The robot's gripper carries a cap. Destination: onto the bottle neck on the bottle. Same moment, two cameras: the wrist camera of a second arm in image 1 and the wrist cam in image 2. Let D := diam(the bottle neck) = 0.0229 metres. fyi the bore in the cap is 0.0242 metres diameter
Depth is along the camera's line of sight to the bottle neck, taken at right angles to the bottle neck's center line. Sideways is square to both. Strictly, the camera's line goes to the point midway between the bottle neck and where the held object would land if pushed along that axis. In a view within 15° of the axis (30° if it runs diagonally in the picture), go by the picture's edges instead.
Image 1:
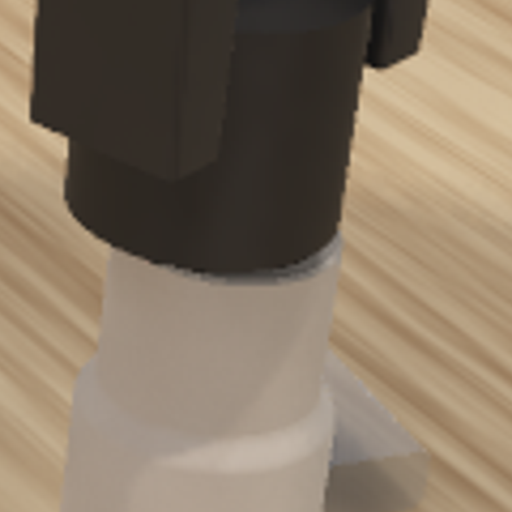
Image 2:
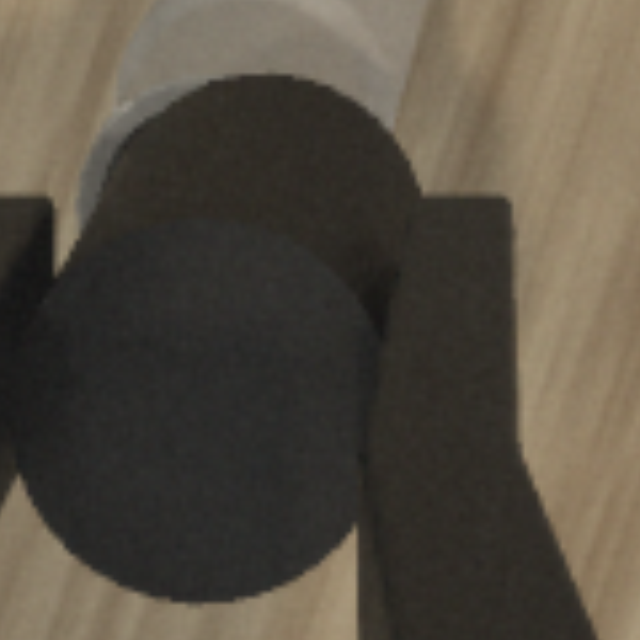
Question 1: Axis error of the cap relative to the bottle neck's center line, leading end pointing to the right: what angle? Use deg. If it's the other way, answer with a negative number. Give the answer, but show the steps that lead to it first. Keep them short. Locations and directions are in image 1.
Leading end at [202, 206]
10 mm back along its center line: [214, 113]
If it were straight, that would be at [214, 113]
The difference has a component of 0.0 px to the left
At about 10.57 px/mm, that's 0.0 / 10.57 = 0.0 mm
Its back end leans asin(0.0 / 10) = 0° that way
Answer: 0
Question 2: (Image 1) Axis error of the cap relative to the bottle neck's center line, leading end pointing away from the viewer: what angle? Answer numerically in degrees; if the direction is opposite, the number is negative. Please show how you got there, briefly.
Leading end at [202, 206]
10 mm back along its center line: [214, 113]
If it were straight, that would be at [214, 113]
The difference has a component of 0.0 px away from the viewer
At about 4.54 px/mm, that's 0.0 / 4.54 = 0.0 mm
Its back end leans asin(0.0 / 10) = 0° that way
Answer: 0
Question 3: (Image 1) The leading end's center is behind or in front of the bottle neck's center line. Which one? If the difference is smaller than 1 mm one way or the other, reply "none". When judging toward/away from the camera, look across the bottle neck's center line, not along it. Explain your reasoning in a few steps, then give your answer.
Image 1: leading end at [202, 206], bottle neck at [228, 224]
Image 2: leading end at [265, 233], bottle neck at [209, 210]
Let g be the gap along the axis, d the offset away from image 1's camera, and s the offset to the right in image 1
s ≈ -2.8 mm
In image 1 it looks 1.4 mm out along the axis: 0.89 g + 0.46 d = 1.4
In image 2 it looks 5.0 mm across the axis (right is positive): -0.57 d - 0.82 s = 5.0
Solving: g = 4.0 mm, d = -4.7 mm
Answer: In front
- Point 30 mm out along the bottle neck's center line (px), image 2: [116, 425]
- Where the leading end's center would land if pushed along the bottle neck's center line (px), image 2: [274, 209]
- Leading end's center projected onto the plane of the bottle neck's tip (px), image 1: [197, 243]
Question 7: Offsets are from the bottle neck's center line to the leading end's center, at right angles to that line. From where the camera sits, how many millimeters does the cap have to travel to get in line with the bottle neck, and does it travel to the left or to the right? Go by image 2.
5.1 mm, to the left
